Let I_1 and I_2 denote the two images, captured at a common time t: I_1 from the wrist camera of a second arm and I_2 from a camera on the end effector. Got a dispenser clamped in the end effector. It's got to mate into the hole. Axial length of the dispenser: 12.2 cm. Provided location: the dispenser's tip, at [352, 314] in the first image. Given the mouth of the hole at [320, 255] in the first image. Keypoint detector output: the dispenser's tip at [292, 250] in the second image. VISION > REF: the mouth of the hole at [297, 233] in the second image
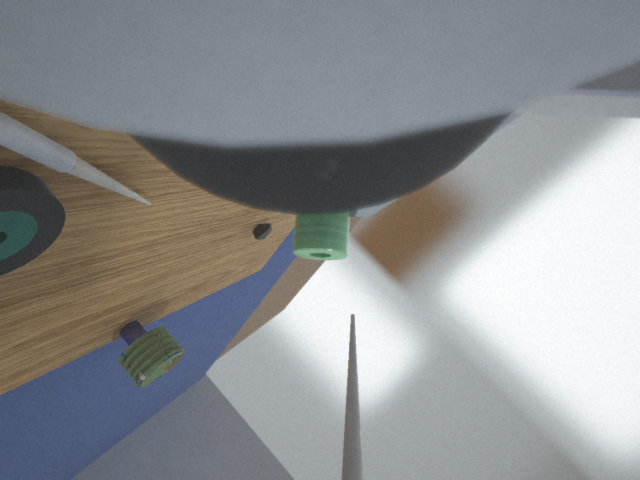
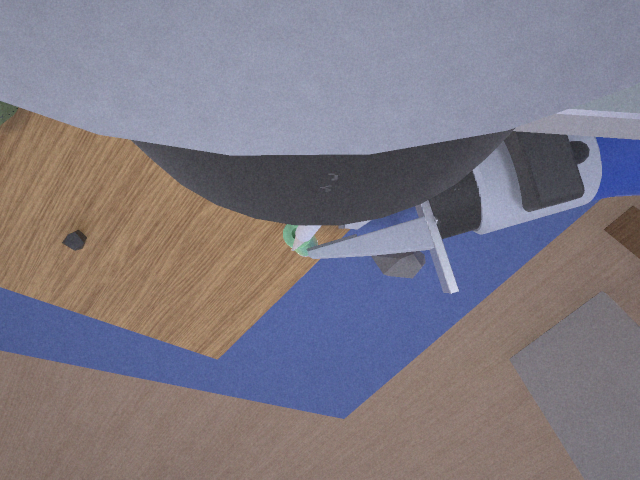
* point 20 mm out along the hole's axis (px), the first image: [316, 312]
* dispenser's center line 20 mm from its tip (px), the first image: [352, 374]
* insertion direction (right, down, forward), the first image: [0.06, -0.97, 0.24]
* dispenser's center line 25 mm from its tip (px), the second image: [297, 243]
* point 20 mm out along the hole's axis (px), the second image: [293, 228]
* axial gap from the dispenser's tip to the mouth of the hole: 20 mm
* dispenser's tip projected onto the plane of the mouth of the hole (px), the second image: [296, 253]
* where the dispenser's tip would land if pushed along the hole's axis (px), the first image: [355, 259]
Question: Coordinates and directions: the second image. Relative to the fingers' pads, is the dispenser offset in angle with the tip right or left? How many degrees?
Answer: 11° left
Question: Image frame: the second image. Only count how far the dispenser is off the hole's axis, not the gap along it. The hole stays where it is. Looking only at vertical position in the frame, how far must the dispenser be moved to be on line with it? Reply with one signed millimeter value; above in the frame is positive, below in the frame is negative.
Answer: +13 mm
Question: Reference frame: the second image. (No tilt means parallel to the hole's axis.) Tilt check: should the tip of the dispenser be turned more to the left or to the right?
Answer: right
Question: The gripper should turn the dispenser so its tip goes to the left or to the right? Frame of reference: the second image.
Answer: So the tip goes to the right.
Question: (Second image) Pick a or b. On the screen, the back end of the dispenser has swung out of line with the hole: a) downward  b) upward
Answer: b
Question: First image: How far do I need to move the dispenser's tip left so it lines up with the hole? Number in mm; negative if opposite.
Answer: 13
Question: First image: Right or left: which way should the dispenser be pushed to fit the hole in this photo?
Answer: It should be pushed to the left.
